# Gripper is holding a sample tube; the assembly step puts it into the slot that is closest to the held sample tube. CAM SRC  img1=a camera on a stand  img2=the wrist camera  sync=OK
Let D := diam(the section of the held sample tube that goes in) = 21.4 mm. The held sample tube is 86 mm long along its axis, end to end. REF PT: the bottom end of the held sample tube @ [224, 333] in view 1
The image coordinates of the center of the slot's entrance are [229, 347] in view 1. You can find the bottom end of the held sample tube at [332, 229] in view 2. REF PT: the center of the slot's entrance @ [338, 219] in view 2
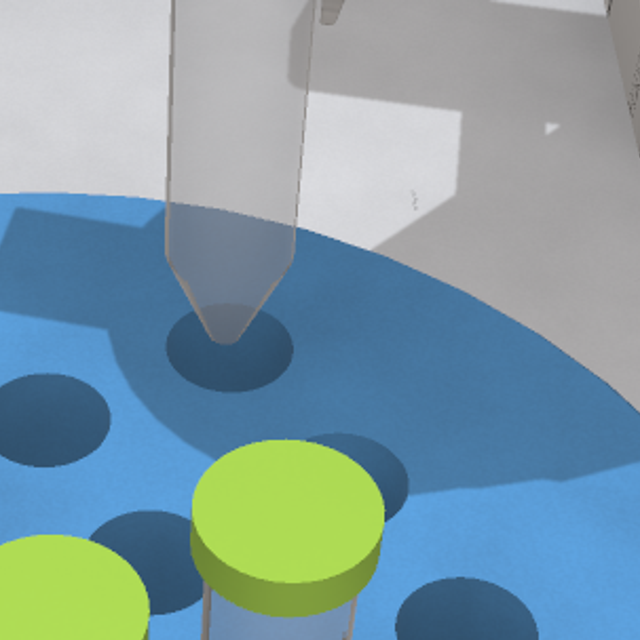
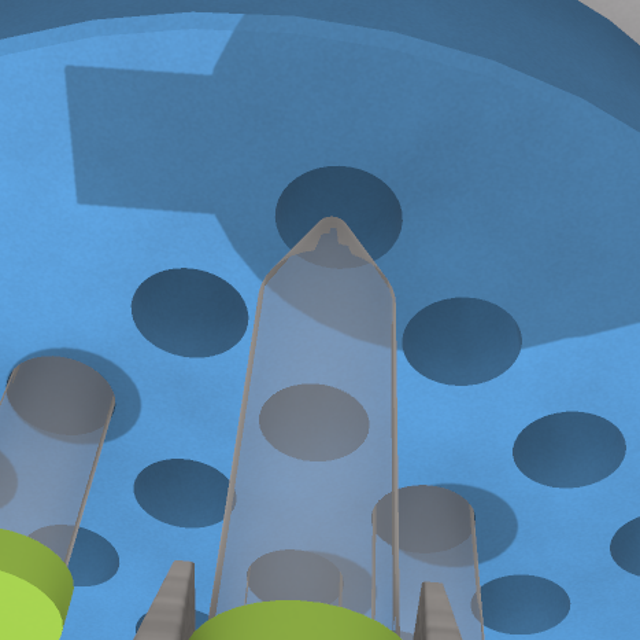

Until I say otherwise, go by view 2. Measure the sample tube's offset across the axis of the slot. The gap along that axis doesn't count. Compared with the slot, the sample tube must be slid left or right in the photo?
Right
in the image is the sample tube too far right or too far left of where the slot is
too far left
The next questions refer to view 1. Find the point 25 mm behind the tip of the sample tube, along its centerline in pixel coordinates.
[230, 222]
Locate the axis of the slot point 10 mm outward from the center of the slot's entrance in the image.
[232, 304]
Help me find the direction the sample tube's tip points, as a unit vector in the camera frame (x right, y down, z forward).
[0.01, 0.62, 0.78]
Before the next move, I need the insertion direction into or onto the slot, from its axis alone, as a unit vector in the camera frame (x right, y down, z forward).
[0.01, 0.62, 0.78]
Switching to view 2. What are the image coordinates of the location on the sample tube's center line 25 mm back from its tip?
[324, 329]
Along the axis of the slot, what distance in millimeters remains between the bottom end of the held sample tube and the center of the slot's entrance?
3.0 mm
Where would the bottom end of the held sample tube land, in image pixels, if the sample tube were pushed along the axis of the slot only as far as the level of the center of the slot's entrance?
[332, 218]
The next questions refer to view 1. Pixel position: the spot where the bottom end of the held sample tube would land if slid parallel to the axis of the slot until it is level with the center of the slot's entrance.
[223, 346]
